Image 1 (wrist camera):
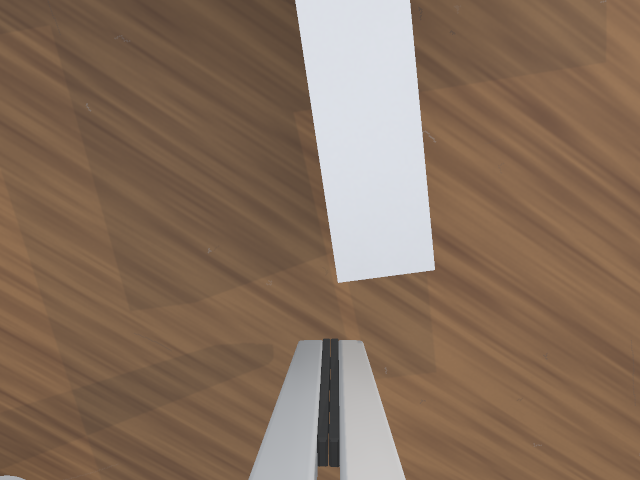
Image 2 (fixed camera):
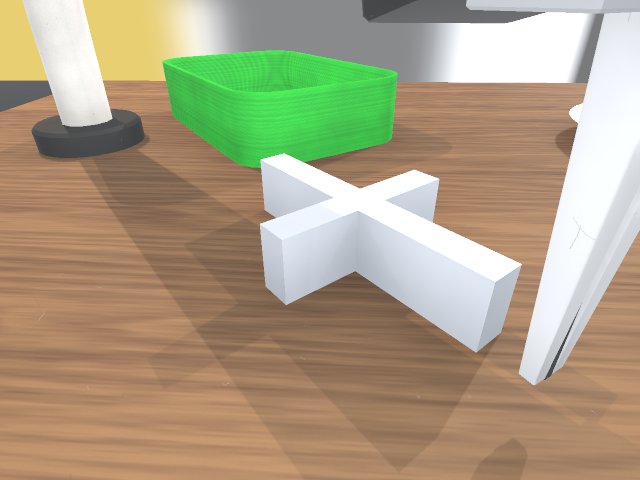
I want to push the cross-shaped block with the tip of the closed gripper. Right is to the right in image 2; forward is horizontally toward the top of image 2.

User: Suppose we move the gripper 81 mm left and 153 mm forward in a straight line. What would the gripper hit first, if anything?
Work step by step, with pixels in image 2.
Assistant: Path of the gripper's tip: (539, 372) to (301, 182)
Height above the table: 14 mm to 14 mm
After 21 mm, a finger hits the cross-shaped block at (495, 280).
Answer: The cross-shaped block
